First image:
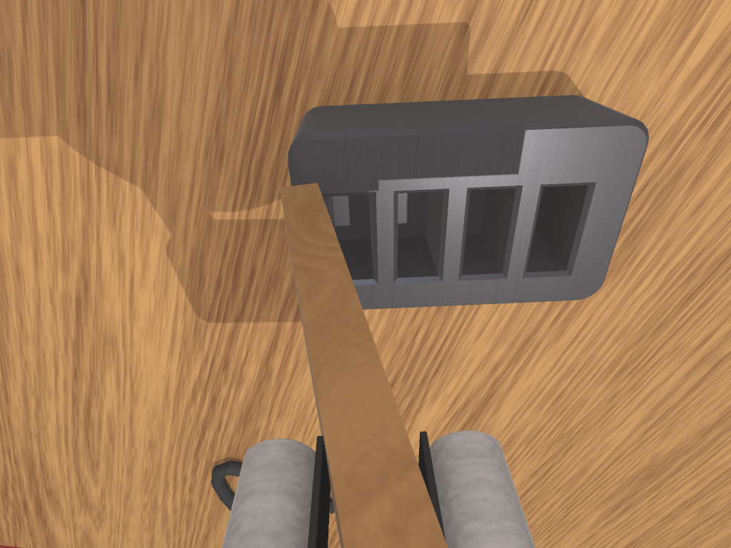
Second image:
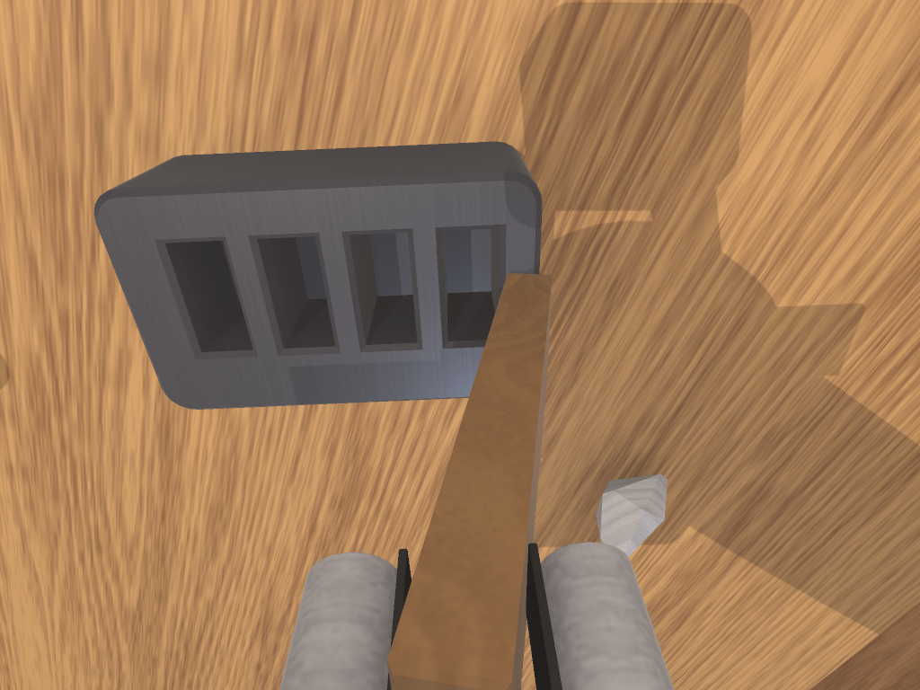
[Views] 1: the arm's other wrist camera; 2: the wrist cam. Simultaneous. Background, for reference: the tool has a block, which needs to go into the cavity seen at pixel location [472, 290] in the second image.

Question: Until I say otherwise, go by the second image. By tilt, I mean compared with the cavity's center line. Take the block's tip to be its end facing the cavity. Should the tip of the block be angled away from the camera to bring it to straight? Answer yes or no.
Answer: no
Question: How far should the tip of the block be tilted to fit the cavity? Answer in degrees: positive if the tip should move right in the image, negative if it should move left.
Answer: -11°
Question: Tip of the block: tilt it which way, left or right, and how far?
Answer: 11° to the left
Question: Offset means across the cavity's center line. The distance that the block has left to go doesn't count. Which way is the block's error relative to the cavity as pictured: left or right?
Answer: Right
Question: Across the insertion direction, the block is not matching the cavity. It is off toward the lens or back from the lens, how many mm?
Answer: Back from the lens, 8.8 mm.
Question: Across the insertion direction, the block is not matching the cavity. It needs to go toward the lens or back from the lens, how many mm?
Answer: Toward the lens, 8.8 mm.
